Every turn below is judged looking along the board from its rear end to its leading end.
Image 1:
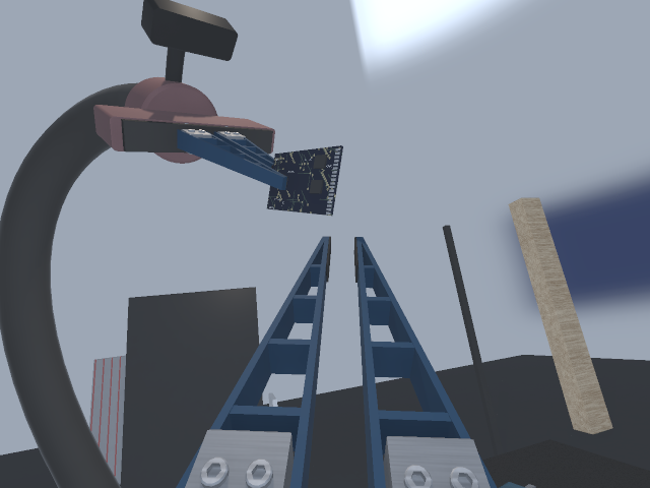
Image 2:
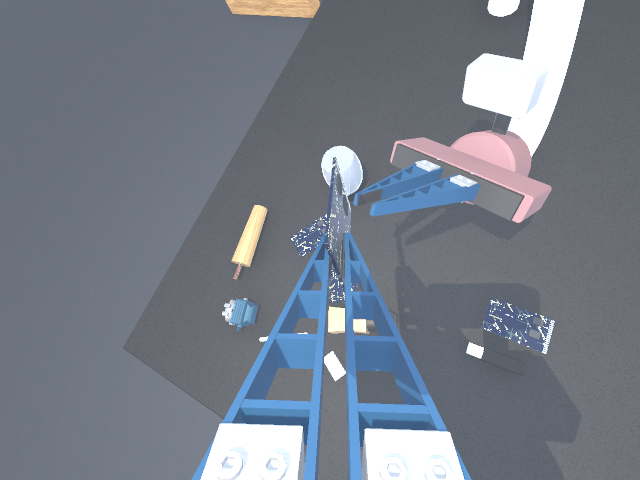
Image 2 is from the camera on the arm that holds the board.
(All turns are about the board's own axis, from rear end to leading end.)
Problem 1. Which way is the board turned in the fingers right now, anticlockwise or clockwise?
anticlockwise

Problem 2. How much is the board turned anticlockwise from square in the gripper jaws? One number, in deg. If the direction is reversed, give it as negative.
15
